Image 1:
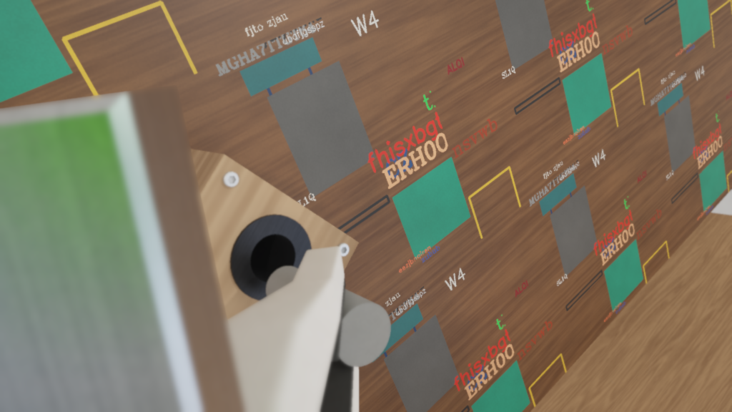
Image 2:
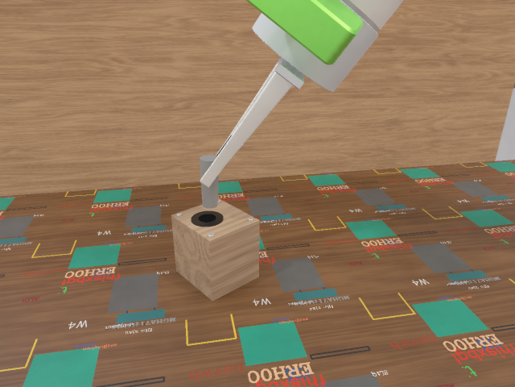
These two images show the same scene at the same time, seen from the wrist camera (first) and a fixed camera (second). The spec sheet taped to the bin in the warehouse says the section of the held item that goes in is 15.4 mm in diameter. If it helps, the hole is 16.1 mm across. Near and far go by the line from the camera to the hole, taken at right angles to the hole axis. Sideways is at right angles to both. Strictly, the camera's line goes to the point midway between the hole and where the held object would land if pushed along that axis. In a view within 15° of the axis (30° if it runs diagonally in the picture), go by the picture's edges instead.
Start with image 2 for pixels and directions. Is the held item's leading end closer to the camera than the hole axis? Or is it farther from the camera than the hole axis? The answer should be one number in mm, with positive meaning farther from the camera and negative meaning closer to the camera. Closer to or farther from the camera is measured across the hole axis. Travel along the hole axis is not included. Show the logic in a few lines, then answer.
Image 2: tip at [210, 205], hole at [207, 218]
Image 1: tip at [285, 286], hole at [273, 258]
Let g be the gap along the axis, d the offset away from image 2's camera, and s the offset to the right in image 2
s ≈ 3.1 mm
In image 2 it looks 11.3 mm out along the axis: 0.89 g + 0.46 d = 11.3
In image 1 it looks 6.3 mm across the axis (down is positive): 0.6 d + 0.8 s = 6.3
Solving: g = 9.4 mm, d = 6.4 mm
So: +6.4
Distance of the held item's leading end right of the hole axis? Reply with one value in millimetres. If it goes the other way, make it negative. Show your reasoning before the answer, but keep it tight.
Tip at [210, 205], hole at [207, 218]
Gap along the axis ≈ 9.5 mm
Pushed straight in, it lands at [210, 214]
Its miss has a component of 3.5 px right
Scale that way ≈ 1.12 px/mm
Offset = 3.5 / 1.12 = 3.1 mm
So: +3.1
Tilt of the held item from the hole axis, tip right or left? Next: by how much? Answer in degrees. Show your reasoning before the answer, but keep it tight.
Tip at [210, 205]
30 mm back along its center line: [209, 173]
If it were straight, that would be at [208, 173]
The difference has a component of 1.1 px right
At about 1.17 px/mm, that's 1.1 / 1.17 = 0.9 mm
Its back end leans asin(0.9 / 30) = 2° that way, so its tip points left
So: 2° left
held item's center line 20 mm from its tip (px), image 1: [316, 305]
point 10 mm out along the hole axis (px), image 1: [287, 265]
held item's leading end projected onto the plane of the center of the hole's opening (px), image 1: [272, 279]
